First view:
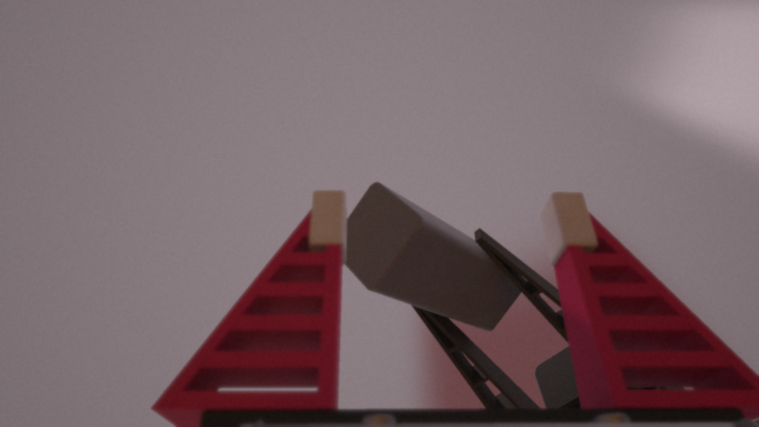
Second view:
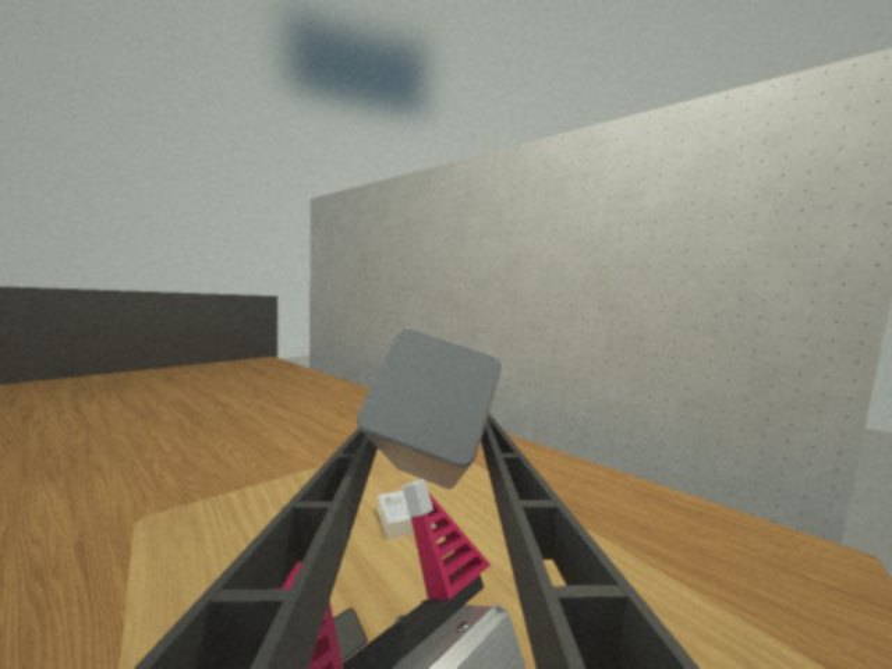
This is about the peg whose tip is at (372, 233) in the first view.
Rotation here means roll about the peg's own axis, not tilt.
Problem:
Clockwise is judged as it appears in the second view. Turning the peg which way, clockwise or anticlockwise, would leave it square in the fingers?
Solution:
Anticlockwise
